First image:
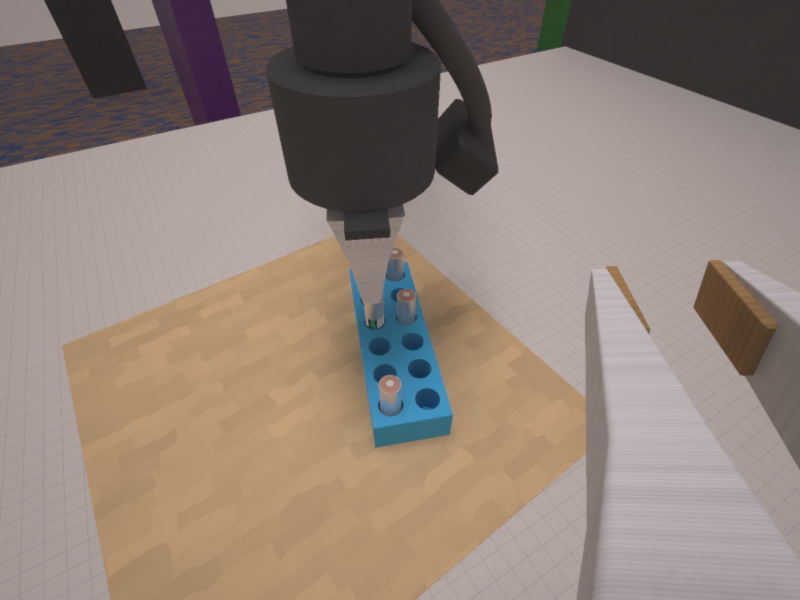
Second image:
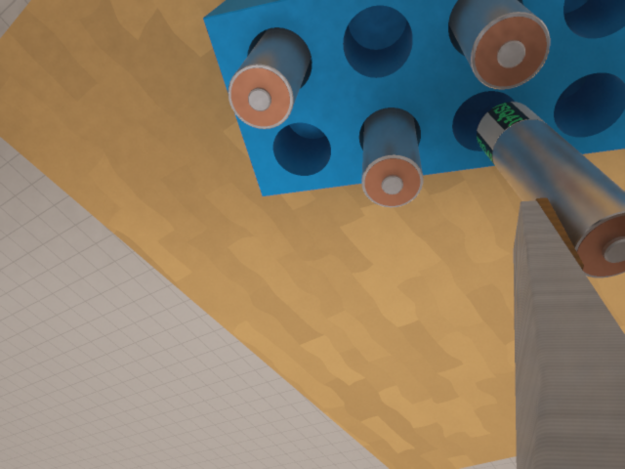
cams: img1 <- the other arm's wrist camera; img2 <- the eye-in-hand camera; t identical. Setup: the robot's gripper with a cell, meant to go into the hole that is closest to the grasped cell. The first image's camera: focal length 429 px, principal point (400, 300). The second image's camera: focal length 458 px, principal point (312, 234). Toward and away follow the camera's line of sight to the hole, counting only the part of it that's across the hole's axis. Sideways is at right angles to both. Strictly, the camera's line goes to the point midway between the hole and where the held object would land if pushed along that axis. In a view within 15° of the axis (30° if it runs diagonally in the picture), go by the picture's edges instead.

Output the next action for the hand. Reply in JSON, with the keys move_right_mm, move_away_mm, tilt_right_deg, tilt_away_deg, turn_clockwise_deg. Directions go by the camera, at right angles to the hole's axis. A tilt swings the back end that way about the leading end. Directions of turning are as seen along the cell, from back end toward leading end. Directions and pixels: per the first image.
{"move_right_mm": 0.0, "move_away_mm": 3.8, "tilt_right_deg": -1, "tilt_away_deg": 8, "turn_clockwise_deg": 0}
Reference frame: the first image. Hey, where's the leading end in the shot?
(374, 321)
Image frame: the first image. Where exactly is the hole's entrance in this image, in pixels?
(374, 321)
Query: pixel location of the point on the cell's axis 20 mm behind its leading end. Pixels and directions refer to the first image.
(374, 306)
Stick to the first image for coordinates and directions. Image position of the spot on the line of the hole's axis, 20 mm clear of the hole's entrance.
(373, 303)
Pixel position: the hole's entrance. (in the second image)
(485, 122)
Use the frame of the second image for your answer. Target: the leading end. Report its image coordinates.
(504, 128)
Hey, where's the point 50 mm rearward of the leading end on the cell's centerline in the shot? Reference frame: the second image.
(616, 247)
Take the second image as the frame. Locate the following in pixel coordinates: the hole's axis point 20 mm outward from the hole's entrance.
(501, 158)
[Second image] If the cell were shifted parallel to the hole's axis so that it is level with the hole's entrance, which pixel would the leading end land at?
(500, 121)
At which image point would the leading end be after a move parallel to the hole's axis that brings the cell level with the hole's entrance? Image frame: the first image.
(375, 325)
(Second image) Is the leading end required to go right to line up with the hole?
No
